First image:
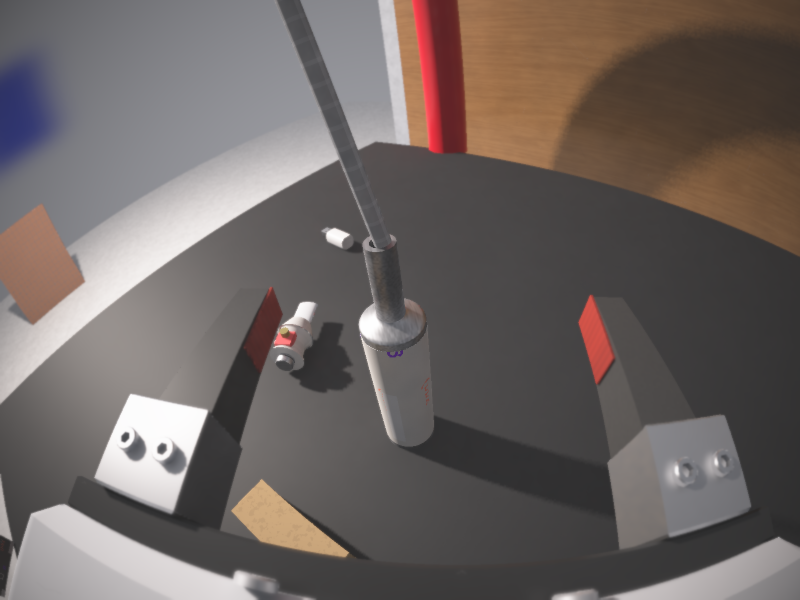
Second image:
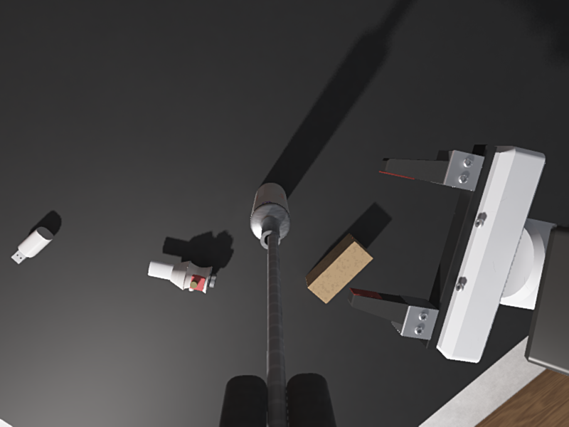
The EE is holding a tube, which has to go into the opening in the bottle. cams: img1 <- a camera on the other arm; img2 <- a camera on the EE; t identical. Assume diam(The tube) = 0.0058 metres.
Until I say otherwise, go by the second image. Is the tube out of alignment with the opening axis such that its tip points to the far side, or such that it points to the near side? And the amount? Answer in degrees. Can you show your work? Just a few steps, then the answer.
Tip at (272, 238)
50 mm back along its center line: (274, 295)
If it were straight, that would be at (273, 276)
The difference has a component of 19.9 px to the far side
At about 2.22 px/mm, that's 19.9 / 2.22 = 9.0 mm
Its back end leans asin(9.0 / 50) = 10° that way, so its tip points to the near side
=> Near side, 10°

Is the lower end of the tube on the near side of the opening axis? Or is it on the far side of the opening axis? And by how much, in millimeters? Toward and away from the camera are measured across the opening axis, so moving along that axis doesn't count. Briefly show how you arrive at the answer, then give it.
The second image: tip at (272, 238), opening at (270, 240)
The first image: tip at (382, 242), opening at (379, 242)
Let g be the gap along the axis, d the offset away from the second image's camera, and s the offset to the right in the second image
s ≈ 1.5 mm
In the second image it looks -0.9 mm out along the axis: 0.31 g + 0.95 d - 0.01 s = -0.9
In the first image it looks -0.2 mm out along the axis: 0.85 g + 0.01 d - 0.53 s = -0.2
Solving: g = 0.7 mm, d = -1.2 mm
=> Near side, 1.2 mm

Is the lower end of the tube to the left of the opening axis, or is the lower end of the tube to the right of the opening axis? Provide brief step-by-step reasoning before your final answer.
Tip at (272, 238), opening at (270, 240)
Gap along the axis ≈ 0.7 mm
Pushed straight in, it lands at (272, 238)
Its miss has a component of 2.7 px right
Scale that way ≈ 1.82 px/mm
Offset = 2.7 / 1.82 = 1.5 mm
=> Right

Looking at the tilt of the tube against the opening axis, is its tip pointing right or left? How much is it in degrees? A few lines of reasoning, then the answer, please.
Tip at (272, 238)
50 mm back along its center line: (274, 295)
If it were straight, that would be at (273, 276)
The difference has a component of 1.1 px right
At about 2.4 px/mm, that's 1.1 / 2.4 = 0.5 mm
Its back end leans asin(0.5 / 50) = 1° that way, so its tip points left
=> Left, 1°
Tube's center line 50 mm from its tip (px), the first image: (323, 92)
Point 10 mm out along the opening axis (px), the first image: (374, 215)
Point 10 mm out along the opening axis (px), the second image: (270, 246)
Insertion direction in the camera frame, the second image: [-0.03, -0.24, 0.97]
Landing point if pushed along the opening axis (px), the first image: (383, 244)
